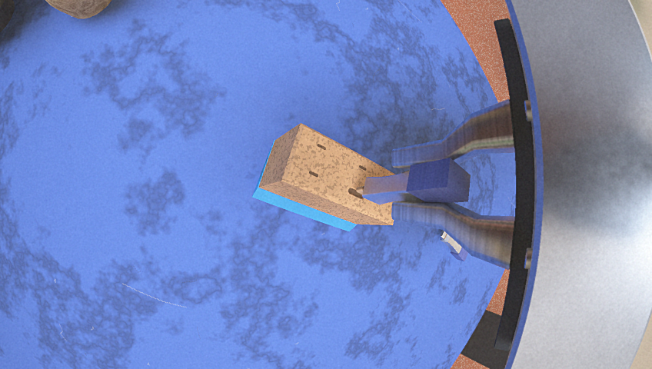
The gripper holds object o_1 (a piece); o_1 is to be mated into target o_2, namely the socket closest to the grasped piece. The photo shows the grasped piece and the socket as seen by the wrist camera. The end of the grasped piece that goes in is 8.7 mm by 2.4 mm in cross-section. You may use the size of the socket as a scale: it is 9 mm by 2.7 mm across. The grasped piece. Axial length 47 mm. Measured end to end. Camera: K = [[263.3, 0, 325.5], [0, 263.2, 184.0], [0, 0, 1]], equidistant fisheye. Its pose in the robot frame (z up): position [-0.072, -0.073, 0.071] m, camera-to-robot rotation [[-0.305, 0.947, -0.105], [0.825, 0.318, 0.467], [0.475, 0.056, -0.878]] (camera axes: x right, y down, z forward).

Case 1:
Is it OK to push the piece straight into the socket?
Yes. It's lined up and straight, so guide it straight in.
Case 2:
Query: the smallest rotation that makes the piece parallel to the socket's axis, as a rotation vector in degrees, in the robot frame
[0, 0, 0]
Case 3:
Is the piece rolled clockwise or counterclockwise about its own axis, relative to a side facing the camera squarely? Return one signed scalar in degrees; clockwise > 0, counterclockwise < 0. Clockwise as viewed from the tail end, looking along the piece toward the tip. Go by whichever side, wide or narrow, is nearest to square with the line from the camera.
25
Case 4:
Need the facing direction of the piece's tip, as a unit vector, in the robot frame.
[0.16, -0.01, -0.99]
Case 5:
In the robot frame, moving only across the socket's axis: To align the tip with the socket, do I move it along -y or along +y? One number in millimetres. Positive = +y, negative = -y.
0.1
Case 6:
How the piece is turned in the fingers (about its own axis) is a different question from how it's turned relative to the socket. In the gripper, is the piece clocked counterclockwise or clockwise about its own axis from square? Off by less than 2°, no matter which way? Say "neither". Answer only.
Clockwise
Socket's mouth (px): (356, 193)
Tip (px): (363, 192)
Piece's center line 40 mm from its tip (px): (441, 182)
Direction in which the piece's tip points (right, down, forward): [-0.52, 0.10, 0.85]
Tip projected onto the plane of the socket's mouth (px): (356, 192)
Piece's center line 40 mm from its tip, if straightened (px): (441, 183)
